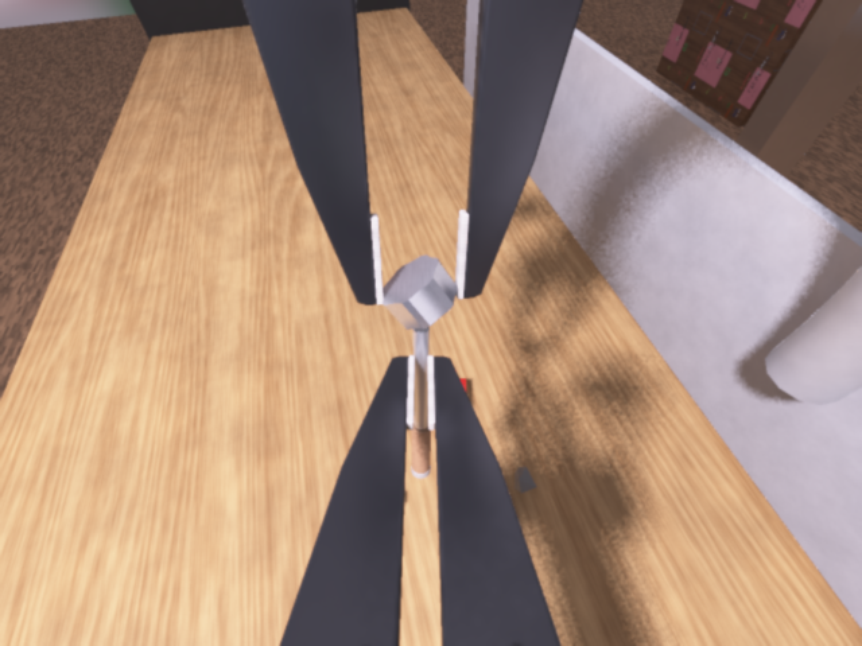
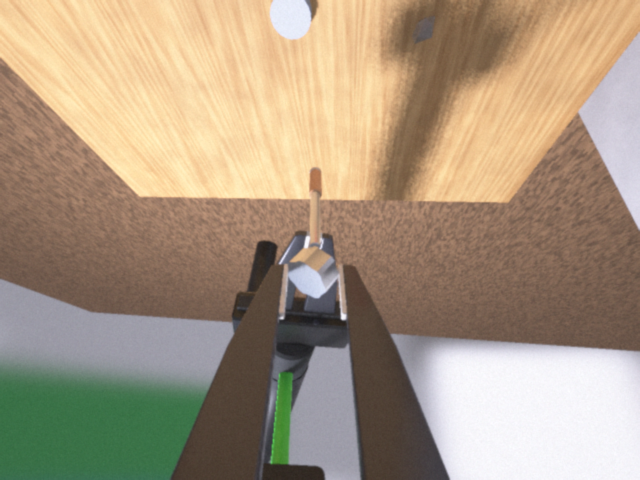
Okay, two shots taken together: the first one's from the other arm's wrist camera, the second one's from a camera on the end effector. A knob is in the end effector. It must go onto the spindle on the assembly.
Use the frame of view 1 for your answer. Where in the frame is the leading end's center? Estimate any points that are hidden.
(429,305)
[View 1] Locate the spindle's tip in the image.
(421,327)
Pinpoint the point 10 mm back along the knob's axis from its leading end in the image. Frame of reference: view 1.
(414,286)
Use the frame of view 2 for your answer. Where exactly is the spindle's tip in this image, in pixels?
(315,247)
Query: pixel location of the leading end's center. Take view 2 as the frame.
(319,264)
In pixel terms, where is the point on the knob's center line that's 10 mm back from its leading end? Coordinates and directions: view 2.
(309,275)
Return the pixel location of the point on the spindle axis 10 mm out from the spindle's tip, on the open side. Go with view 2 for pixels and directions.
(314,259)
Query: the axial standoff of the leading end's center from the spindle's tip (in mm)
12
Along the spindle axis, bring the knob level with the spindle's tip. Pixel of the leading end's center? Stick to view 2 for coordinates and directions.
(319,250)
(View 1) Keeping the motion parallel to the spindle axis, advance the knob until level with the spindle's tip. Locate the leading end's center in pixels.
(429,330)
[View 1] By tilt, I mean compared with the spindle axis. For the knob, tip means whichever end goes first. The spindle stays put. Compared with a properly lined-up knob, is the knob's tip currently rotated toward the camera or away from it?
The tip is rotated 6° away from the camera.
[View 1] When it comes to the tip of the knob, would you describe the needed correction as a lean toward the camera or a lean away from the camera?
Toward
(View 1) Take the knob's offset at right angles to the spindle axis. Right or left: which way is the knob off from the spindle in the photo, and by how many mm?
Right, 3 mm
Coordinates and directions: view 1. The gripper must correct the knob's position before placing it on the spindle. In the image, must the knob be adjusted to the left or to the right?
To the left
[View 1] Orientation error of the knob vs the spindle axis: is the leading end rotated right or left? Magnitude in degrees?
34 deg right
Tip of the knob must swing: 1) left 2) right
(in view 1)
1
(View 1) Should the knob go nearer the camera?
No
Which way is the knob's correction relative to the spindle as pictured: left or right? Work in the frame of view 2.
Left
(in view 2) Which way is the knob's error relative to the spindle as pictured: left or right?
Right
